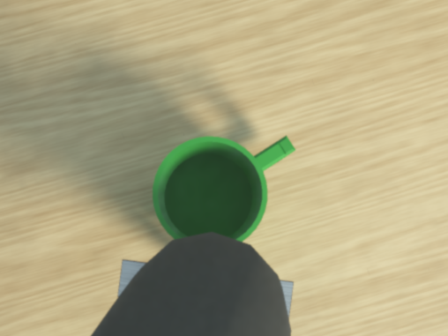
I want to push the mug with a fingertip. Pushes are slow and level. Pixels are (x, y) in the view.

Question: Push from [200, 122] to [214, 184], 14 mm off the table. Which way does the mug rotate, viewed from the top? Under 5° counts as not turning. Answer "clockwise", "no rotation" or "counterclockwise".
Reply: no rotation
